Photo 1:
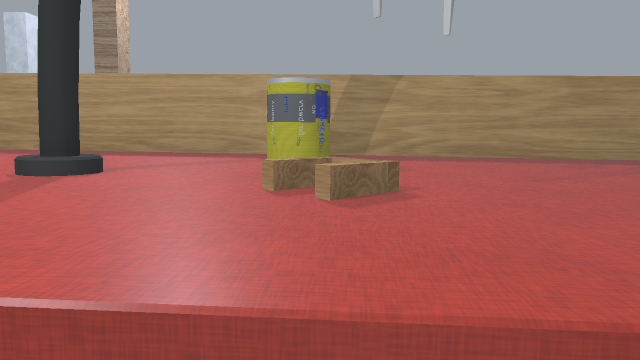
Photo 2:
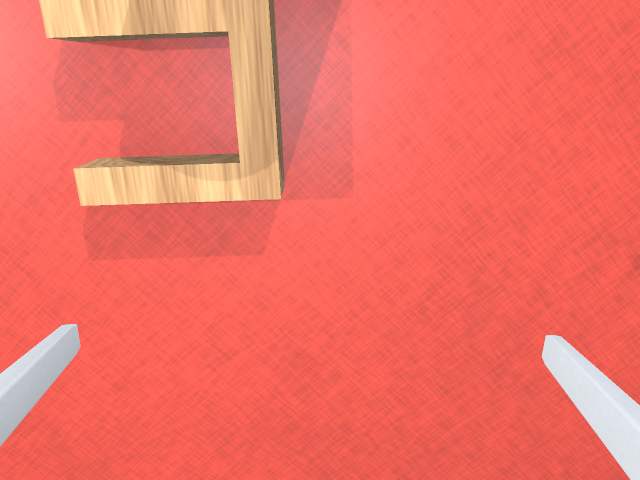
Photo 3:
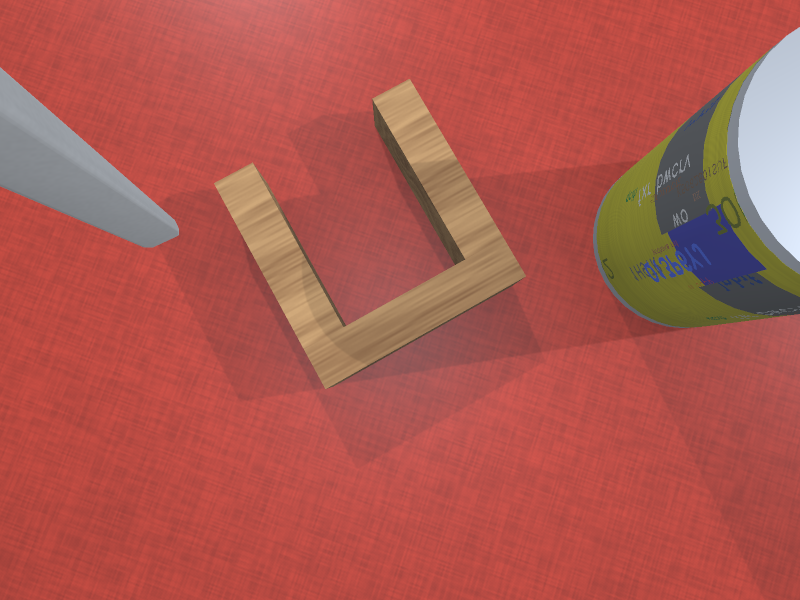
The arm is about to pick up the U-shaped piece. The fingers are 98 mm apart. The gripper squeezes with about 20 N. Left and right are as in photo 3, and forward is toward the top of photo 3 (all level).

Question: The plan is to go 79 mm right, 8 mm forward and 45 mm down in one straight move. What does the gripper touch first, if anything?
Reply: Nothing
